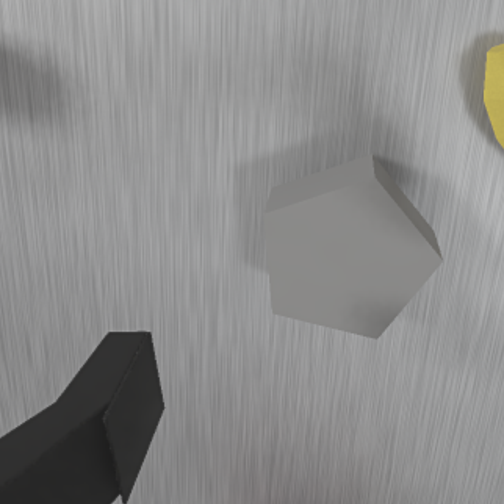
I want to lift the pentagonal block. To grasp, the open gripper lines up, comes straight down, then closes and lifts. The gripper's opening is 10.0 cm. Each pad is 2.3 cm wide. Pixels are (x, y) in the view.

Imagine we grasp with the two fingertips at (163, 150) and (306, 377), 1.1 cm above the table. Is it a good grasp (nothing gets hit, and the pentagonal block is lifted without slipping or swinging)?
No
